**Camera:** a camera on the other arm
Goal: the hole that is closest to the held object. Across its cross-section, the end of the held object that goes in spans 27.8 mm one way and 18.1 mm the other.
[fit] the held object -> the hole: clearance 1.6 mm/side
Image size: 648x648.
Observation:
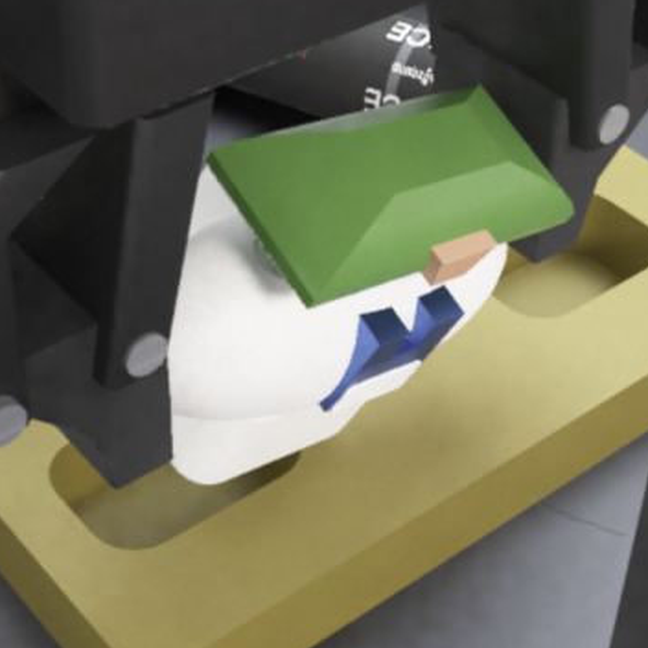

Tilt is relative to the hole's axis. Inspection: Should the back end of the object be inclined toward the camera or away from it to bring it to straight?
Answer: The back end should be inclined 11° away from the camera.
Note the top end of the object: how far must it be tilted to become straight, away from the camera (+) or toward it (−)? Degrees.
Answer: 11°
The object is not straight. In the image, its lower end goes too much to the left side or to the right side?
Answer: left
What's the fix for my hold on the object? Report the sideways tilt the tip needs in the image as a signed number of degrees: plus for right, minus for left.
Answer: 23°
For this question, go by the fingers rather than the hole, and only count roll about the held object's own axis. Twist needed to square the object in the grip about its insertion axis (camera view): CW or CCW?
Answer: CCW
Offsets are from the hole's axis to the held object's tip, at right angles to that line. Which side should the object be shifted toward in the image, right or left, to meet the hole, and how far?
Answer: Left, 7.8 mm
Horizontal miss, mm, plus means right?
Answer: 7.8 mm
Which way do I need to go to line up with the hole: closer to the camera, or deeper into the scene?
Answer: Closer to the camera.
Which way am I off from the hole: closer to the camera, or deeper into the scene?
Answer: Deeper into the scene.
